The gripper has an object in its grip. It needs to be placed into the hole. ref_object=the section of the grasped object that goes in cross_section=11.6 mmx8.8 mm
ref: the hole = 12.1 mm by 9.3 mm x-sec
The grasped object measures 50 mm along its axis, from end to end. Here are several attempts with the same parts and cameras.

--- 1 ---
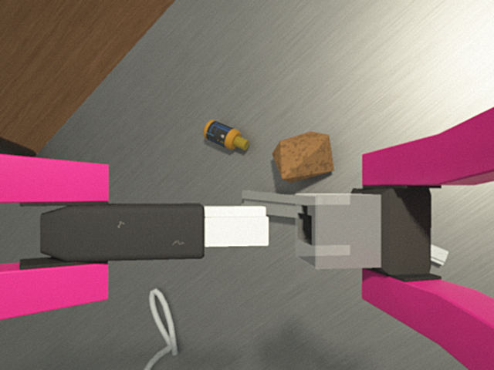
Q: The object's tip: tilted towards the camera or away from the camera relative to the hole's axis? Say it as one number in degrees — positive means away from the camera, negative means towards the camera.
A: 0

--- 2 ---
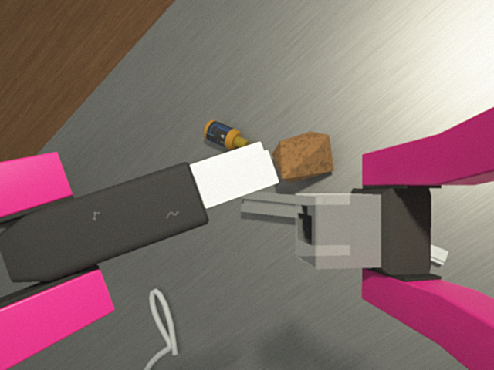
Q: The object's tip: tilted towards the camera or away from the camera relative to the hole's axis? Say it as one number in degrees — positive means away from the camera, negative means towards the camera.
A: 0
